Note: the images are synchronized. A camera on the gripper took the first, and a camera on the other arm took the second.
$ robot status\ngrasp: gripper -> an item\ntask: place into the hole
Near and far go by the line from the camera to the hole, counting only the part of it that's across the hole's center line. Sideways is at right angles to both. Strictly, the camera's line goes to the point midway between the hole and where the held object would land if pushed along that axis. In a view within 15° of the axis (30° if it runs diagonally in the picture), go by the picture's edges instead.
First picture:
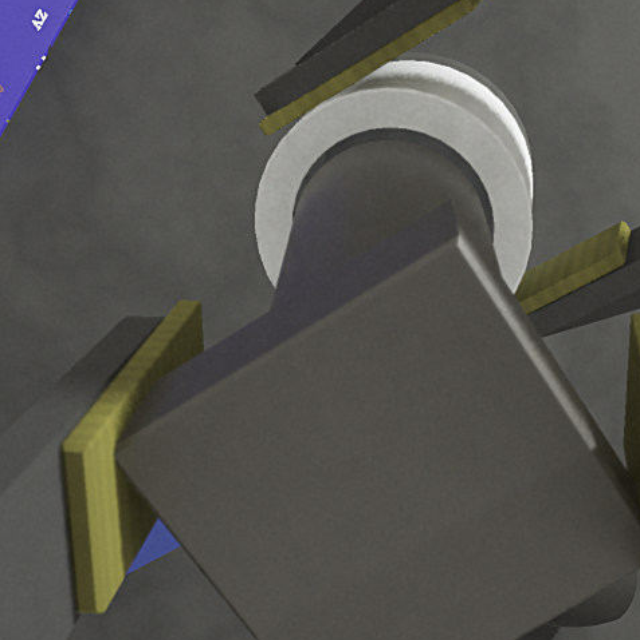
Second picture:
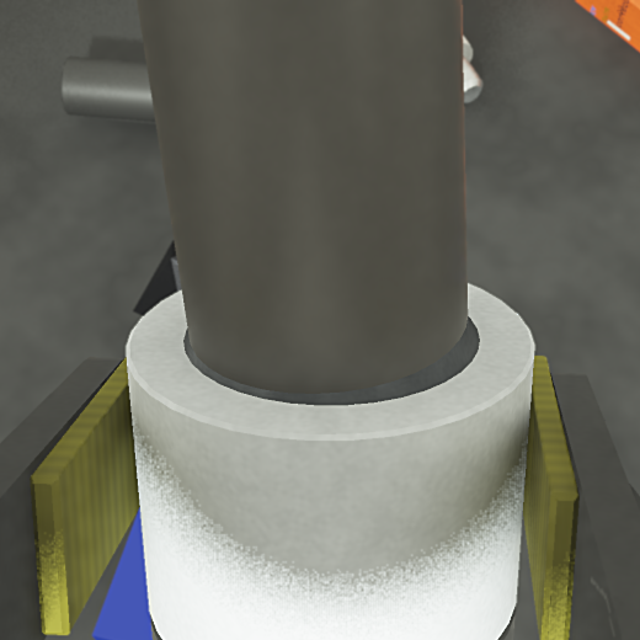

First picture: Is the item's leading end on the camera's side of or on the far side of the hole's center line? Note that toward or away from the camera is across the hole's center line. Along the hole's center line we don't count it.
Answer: Far side
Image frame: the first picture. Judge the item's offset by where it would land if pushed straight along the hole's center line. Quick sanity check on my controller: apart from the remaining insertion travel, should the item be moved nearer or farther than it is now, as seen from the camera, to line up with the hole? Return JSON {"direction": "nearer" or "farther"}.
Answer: {"direction": "nearer"}
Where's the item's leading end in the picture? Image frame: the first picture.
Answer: x=390, y=235
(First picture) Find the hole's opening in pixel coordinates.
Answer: x=393, y=227
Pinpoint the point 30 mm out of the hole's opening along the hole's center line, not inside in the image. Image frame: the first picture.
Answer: x=369, y=288
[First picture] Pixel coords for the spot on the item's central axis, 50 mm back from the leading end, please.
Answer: x=392, y=355
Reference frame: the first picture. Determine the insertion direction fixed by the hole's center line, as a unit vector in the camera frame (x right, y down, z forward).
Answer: [0.03, -0.32, 0.95]
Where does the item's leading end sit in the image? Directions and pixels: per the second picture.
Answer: x=329, y=317
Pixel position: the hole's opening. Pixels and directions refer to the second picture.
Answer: x=333, y=334
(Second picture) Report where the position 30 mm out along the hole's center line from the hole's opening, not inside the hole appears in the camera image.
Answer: x=330, y=29
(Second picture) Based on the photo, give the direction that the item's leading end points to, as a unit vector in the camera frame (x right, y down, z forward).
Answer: [0.03, 0.85, 0.52]
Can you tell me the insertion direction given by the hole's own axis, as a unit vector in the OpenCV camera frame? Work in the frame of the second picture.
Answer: [-0.03, 0.90, 0.44]
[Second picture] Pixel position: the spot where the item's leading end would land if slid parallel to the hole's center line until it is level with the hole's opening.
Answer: x=329, y=332
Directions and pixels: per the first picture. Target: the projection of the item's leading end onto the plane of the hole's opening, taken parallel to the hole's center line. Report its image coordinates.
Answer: x=391, y=232
